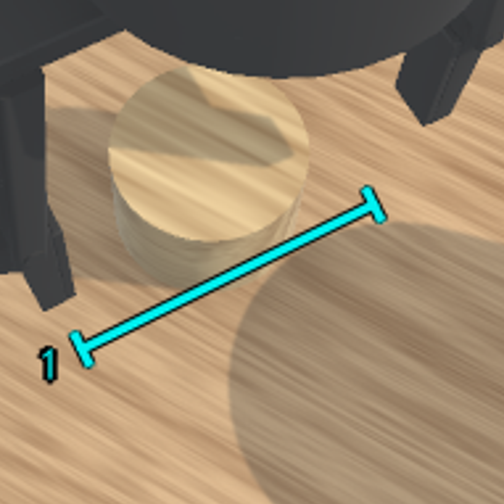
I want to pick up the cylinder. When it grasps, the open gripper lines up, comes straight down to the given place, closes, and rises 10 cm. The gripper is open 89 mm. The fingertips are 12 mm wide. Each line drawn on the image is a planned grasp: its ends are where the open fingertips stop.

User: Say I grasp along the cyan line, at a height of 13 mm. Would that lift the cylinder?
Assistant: No.
